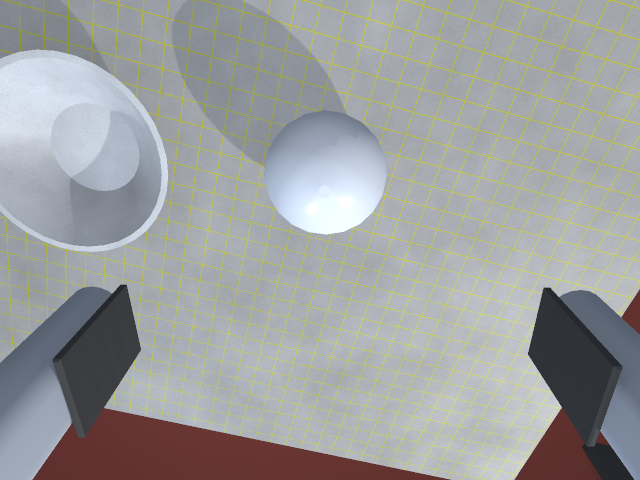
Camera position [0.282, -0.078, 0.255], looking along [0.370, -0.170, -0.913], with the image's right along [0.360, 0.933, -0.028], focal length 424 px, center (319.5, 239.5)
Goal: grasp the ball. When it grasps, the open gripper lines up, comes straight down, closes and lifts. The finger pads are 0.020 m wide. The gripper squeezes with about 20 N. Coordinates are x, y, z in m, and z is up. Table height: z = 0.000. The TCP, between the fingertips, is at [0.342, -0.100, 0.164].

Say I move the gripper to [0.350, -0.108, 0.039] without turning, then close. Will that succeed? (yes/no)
yes

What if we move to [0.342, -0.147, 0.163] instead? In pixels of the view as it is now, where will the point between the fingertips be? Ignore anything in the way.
[173, 367]

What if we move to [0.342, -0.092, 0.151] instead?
[359, 285]

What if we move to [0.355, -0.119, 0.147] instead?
[289, 340]

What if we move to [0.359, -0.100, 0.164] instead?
[354, 370]

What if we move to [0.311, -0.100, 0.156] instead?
[289, 205]

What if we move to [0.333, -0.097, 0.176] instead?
[330, 319]

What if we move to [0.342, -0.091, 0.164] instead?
[366, 309]

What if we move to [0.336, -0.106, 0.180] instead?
[297, 348]
